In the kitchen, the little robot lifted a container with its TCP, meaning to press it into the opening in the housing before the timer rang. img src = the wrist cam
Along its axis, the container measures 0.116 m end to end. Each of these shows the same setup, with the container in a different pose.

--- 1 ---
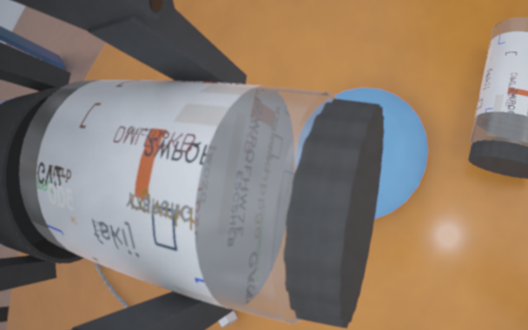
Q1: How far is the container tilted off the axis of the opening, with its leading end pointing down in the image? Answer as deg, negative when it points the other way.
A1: -6
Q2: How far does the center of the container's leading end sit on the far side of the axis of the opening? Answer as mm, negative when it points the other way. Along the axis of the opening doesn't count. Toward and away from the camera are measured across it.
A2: 0.6
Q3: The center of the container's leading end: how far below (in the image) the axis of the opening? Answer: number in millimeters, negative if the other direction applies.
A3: -4.1

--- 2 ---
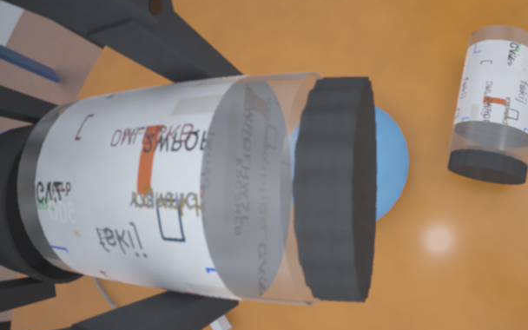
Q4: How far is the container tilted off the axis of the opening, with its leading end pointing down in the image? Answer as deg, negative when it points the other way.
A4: 0
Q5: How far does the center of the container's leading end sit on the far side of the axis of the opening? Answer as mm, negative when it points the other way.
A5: -7.1
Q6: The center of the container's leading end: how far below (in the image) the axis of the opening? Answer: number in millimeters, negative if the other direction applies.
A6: -6.7

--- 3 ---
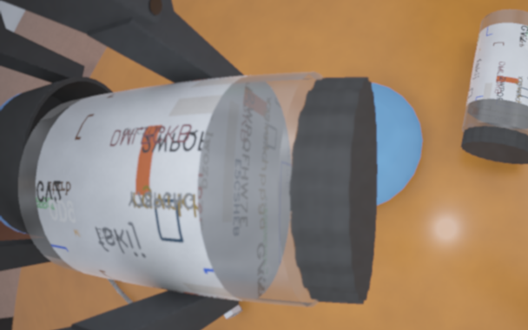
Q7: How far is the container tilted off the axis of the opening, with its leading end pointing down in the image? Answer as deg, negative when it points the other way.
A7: 0
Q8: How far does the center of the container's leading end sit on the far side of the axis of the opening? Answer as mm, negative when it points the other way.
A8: -11.1
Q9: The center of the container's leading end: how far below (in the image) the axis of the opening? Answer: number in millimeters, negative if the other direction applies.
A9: 10.4

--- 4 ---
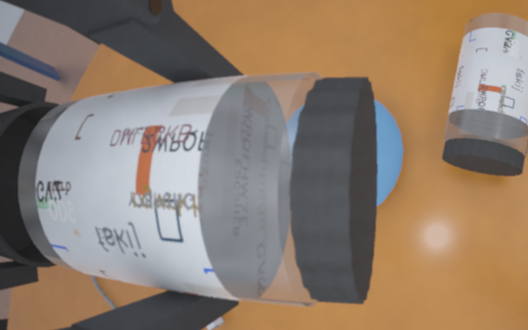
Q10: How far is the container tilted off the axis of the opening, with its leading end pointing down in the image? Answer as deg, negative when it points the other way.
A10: 0
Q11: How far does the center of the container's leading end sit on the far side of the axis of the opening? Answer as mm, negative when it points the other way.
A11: 0.0
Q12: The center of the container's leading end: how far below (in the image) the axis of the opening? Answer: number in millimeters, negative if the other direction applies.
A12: 0.0

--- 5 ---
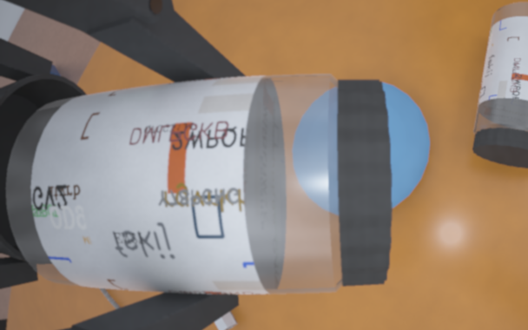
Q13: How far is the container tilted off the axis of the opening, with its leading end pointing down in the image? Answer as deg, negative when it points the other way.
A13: 2
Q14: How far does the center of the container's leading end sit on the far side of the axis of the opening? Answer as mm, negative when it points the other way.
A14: 1.2
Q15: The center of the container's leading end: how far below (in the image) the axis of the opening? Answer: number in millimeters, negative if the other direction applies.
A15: 8.5

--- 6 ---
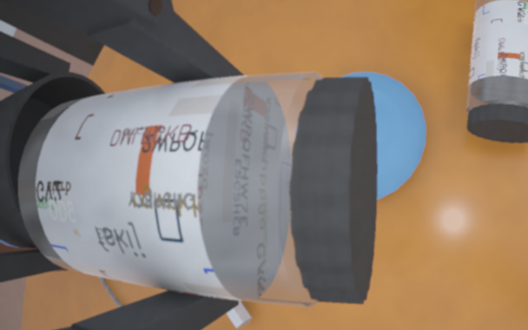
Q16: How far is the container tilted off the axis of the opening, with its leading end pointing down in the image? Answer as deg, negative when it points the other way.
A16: -4
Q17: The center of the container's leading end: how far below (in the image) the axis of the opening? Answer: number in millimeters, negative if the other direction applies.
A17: 10.2

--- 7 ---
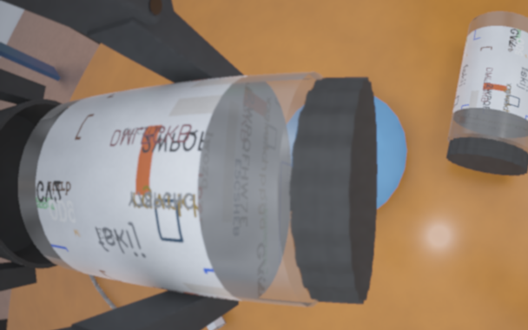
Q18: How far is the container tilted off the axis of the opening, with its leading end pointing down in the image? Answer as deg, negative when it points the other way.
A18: 0
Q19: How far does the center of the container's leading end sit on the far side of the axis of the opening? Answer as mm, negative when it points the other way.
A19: 2.9
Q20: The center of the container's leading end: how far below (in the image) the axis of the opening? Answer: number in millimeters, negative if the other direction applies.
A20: 0.3

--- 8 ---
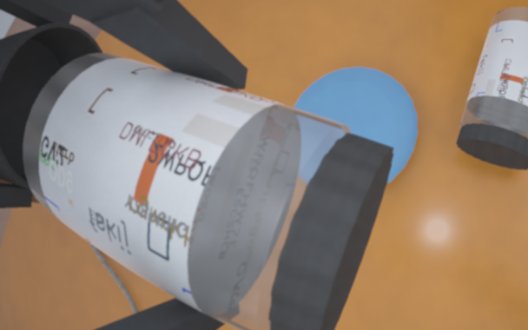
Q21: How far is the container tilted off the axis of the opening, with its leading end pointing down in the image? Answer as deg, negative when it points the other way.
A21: -12
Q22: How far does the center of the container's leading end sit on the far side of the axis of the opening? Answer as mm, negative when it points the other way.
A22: 2.2
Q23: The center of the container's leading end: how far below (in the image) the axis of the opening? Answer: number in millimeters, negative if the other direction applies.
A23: 10.8
